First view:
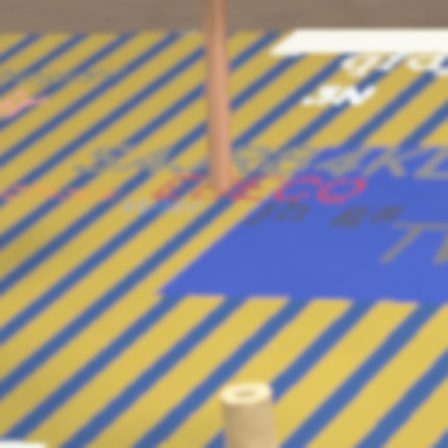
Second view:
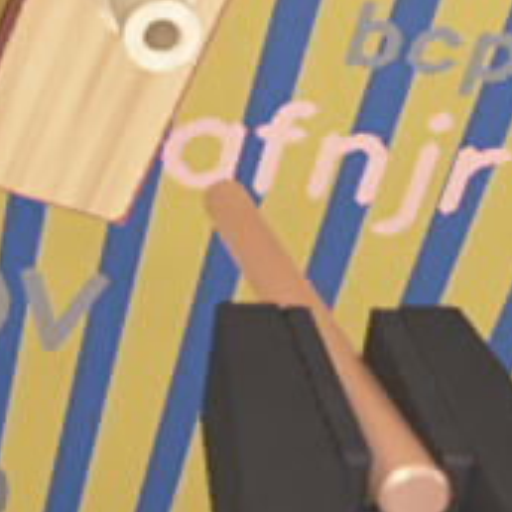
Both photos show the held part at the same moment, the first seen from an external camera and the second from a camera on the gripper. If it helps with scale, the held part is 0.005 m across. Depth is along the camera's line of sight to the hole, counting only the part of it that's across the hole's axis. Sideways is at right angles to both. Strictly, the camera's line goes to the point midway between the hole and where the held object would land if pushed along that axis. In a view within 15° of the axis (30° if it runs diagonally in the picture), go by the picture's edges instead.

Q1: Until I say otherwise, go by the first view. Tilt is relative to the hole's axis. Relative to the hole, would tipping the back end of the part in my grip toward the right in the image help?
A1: No

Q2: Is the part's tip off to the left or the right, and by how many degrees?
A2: The left, 5.0°

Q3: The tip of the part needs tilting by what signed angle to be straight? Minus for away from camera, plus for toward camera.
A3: -10.0°

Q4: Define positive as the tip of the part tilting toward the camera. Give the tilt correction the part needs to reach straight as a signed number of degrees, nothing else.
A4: -10.0

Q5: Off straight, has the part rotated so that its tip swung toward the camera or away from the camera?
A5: Toward the camera
